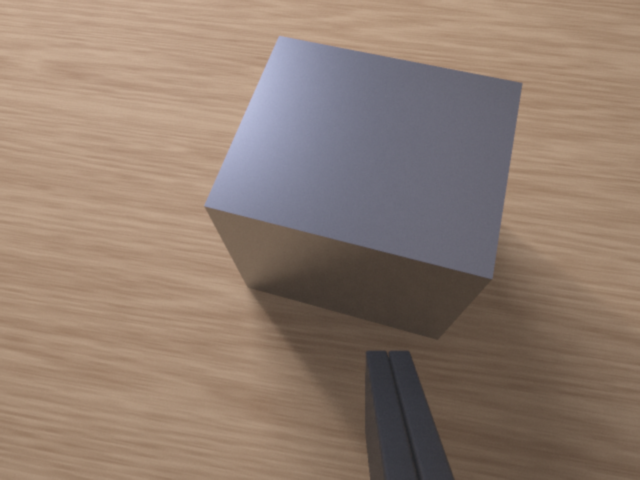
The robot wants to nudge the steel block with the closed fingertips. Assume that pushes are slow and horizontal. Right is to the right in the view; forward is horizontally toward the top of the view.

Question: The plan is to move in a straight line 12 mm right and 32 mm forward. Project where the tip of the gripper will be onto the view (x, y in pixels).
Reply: (431, 239)

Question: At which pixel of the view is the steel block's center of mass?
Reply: (364, 200)

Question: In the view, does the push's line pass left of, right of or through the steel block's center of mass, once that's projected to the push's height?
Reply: Right of it

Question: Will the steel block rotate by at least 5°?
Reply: Yes

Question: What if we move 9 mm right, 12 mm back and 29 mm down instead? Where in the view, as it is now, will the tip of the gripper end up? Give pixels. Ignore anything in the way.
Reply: (416, 456)

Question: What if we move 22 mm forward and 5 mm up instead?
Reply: (382, 276)

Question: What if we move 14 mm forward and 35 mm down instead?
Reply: (371, 351)
